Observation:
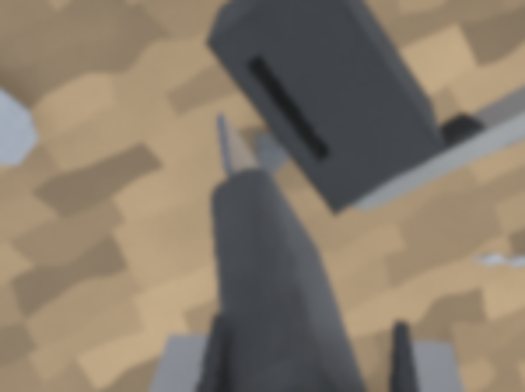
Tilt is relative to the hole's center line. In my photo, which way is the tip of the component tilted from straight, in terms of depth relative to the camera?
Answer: Away from the camera
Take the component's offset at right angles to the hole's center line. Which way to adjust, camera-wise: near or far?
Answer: Near.
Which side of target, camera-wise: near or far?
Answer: Far.
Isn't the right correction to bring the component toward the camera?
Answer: Yes
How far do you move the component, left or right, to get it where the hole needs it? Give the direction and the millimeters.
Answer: 6.8 mm right
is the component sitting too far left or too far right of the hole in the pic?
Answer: too far left
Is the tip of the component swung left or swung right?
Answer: It's swung left.
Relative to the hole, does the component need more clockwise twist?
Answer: No.
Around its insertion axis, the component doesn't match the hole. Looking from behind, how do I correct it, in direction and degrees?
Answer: Counter-clockwise by 5.2°
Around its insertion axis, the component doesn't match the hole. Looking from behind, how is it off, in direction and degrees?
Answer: Clockwise by 5.2°
